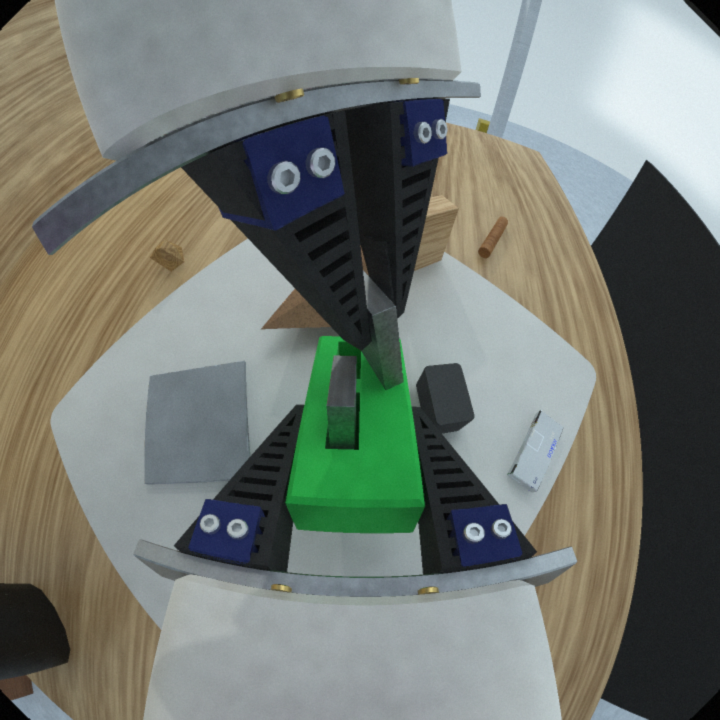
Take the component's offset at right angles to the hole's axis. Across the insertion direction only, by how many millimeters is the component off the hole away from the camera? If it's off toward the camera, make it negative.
-7.7 mm
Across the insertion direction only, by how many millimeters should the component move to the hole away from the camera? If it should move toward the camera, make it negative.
+7.7 mm
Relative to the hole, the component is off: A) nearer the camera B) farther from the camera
A
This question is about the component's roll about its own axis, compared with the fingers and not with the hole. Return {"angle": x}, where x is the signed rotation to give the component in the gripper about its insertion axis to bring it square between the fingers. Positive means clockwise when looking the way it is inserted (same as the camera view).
{"angle": -23}
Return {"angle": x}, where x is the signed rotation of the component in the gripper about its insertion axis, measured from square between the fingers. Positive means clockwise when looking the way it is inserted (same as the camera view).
{"angle": 23}
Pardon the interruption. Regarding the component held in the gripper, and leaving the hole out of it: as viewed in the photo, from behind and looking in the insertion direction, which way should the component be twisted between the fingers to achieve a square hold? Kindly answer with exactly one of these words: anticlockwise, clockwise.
anticlockwise
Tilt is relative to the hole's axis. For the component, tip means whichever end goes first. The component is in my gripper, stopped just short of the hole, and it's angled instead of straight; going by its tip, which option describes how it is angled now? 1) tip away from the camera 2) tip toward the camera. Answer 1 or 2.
1
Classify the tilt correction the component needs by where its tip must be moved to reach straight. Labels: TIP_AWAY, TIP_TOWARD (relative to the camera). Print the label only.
TIP_TOWARD
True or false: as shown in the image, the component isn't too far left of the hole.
True
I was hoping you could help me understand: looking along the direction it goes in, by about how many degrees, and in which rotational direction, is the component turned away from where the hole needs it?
23° counterclockwise
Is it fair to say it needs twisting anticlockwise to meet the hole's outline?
No
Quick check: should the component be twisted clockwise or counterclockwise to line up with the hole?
clockwise
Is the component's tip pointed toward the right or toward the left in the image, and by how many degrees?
Toward the right, 10°
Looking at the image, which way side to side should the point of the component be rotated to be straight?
Left
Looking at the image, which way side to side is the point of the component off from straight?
Right
